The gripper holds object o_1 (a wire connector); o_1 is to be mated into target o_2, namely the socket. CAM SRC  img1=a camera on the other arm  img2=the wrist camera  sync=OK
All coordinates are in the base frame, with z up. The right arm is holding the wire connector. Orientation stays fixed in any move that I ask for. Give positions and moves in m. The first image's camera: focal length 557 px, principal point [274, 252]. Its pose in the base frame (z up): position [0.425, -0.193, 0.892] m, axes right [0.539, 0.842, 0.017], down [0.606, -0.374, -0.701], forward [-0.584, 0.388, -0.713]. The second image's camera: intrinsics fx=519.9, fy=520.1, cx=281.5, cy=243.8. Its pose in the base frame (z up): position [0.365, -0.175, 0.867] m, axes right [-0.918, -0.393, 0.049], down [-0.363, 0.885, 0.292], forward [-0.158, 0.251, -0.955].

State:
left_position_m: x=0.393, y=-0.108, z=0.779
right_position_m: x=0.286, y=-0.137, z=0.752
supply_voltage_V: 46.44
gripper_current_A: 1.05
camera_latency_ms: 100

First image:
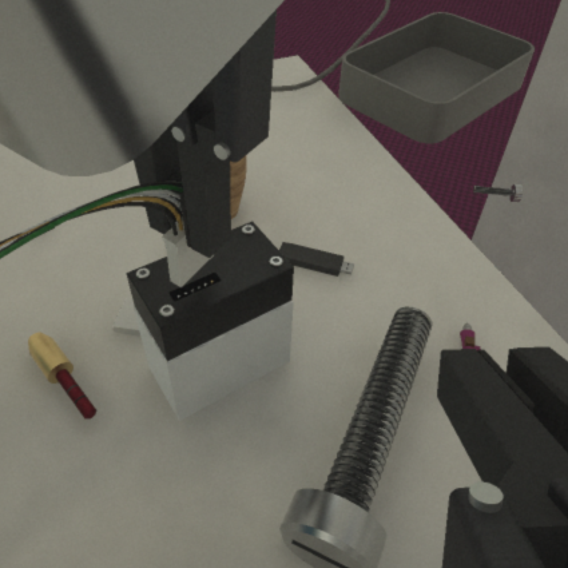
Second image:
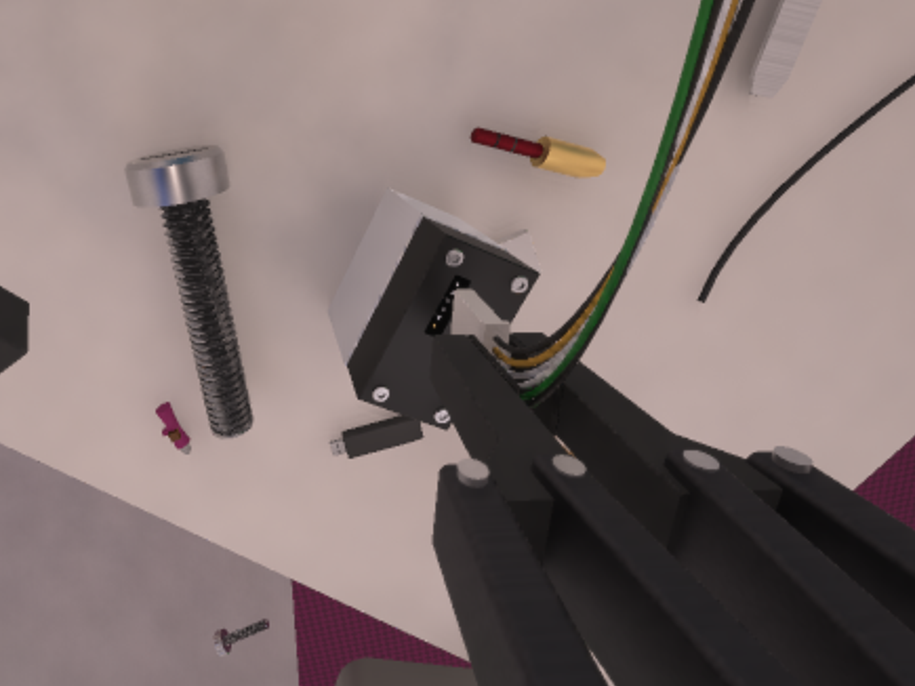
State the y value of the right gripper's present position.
-0.137 m

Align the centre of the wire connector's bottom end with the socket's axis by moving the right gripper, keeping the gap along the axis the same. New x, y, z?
x=0.286, y=-0.137, z=0.752
